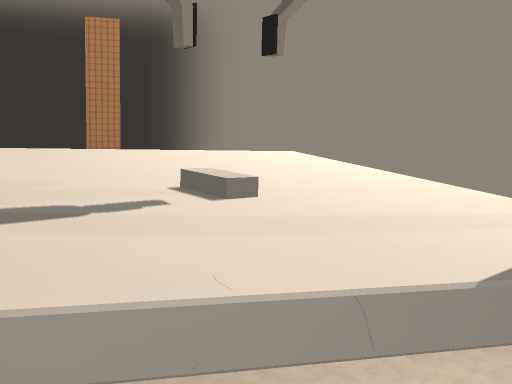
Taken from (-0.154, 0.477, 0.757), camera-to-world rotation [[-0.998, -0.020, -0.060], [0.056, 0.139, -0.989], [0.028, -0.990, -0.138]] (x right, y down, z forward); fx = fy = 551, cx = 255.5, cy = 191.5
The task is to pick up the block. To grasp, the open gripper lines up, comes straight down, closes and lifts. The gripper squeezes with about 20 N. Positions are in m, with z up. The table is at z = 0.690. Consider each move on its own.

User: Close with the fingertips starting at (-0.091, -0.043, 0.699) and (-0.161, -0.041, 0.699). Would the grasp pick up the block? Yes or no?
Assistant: No

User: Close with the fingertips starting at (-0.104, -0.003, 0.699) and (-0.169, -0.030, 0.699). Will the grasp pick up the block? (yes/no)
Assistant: yes

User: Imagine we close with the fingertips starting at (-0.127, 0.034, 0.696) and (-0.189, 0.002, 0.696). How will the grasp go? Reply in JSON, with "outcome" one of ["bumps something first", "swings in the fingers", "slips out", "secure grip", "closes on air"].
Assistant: {"outcome": "secure grip"}

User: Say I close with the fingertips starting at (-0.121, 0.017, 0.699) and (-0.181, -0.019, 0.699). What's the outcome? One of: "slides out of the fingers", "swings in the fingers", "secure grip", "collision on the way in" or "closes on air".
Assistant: secure grip

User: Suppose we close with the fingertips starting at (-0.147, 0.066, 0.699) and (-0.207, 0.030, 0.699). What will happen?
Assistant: The fingers miss it, and close on air.

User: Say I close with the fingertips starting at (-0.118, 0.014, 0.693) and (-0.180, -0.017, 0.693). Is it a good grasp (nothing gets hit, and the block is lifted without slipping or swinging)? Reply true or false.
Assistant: true

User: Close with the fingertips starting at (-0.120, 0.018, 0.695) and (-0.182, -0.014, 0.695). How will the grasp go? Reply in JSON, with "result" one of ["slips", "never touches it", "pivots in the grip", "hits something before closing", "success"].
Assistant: {"result": "success"}

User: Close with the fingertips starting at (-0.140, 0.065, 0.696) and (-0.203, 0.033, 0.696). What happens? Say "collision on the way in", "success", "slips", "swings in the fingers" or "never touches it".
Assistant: never touches it

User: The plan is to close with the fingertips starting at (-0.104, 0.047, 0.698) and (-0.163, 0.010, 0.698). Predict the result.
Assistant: A finger hits the block on the way in.

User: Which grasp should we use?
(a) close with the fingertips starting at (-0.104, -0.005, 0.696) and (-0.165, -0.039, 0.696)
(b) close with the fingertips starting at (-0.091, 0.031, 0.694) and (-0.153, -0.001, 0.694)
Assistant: (a)
